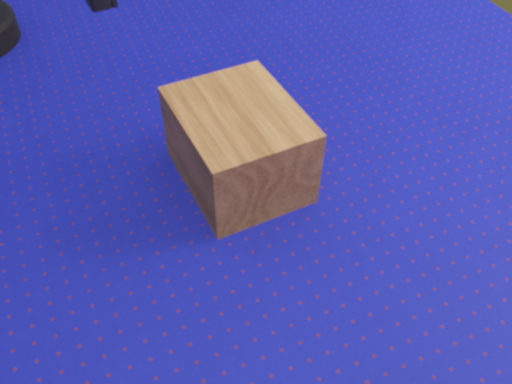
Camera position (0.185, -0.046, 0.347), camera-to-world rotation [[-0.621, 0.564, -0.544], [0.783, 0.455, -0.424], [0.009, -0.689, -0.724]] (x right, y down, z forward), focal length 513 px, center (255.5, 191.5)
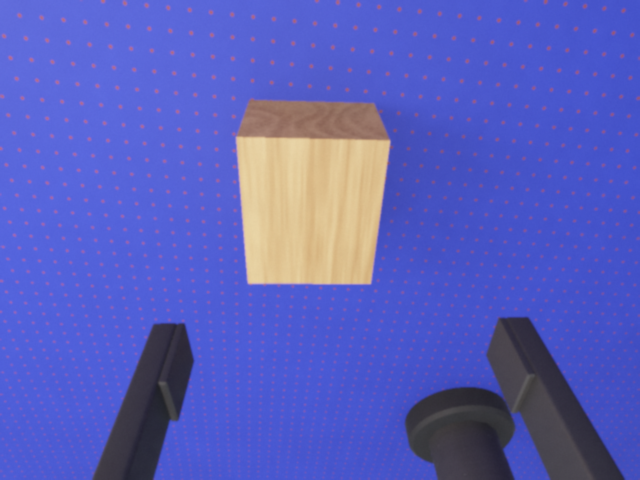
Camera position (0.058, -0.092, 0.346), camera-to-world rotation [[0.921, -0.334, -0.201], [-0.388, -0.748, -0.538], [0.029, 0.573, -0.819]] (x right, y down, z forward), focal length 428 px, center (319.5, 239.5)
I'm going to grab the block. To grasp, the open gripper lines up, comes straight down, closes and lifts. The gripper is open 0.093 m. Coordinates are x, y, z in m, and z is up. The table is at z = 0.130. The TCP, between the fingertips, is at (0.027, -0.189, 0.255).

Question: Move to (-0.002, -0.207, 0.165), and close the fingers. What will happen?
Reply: It's held firmly, and lifts cleanly.

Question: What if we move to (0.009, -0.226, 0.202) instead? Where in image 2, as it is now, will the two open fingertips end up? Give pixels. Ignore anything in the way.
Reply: (226, 314) and (425, 311)

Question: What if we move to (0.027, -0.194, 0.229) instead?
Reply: (214, 297) and (469, 293)

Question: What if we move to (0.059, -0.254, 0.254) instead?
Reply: (361, 423) and (603, 417)

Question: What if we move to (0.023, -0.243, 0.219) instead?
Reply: (265, 357) and (472, 353)

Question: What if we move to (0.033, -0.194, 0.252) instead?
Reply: (218, 340) and (509, 335)

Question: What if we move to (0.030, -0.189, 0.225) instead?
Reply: (214, 275) and (468, 271)
